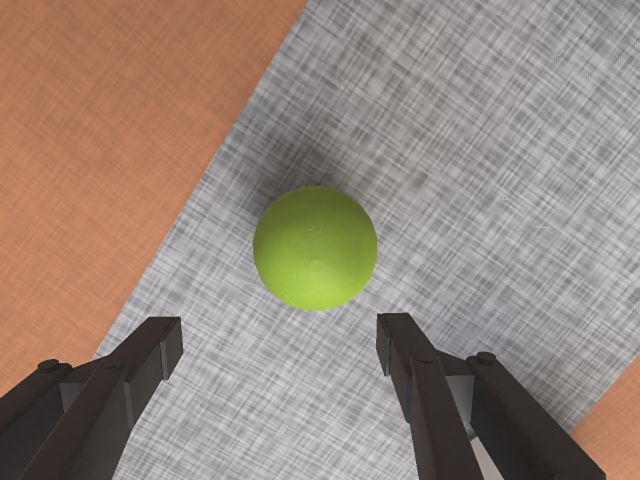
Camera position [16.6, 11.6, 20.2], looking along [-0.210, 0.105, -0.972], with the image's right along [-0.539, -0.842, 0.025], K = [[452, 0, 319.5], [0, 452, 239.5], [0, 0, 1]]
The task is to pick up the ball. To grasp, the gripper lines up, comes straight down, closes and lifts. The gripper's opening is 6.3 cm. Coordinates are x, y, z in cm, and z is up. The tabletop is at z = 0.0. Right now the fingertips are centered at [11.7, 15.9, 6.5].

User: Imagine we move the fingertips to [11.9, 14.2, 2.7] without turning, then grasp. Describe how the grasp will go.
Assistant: It's held firmly, and lifts cleanly.

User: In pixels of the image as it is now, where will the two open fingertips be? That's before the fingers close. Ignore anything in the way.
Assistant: [238, 267] and [395, 265]
